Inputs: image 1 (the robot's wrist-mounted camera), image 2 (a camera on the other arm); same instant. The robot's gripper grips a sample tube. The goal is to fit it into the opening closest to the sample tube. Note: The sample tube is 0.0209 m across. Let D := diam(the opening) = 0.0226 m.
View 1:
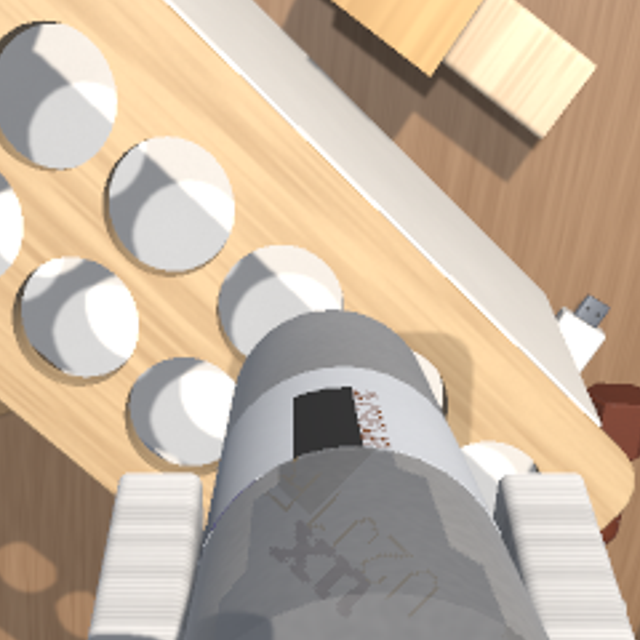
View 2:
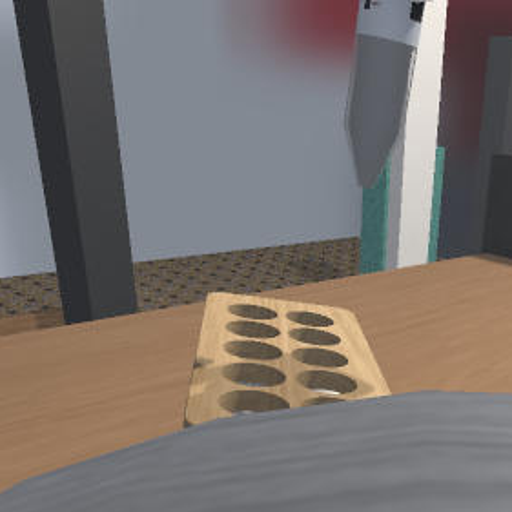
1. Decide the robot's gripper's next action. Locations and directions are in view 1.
Move the sample tube 6.1 mm left and 4.2 mm down in the image. Then slide it straight in.
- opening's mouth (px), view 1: (280, 311)
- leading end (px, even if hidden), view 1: (325, 371)
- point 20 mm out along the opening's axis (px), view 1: (279, 333)
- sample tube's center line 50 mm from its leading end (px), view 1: (341, 504)
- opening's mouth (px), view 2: (320, 357)
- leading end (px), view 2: (364, 187)
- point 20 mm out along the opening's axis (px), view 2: (326, 308)
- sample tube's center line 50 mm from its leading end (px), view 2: (388, 29)
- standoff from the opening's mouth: 66.8 mm
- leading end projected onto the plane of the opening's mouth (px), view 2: (338, 360)
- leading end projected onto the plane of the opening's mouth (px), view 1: (315, 287)
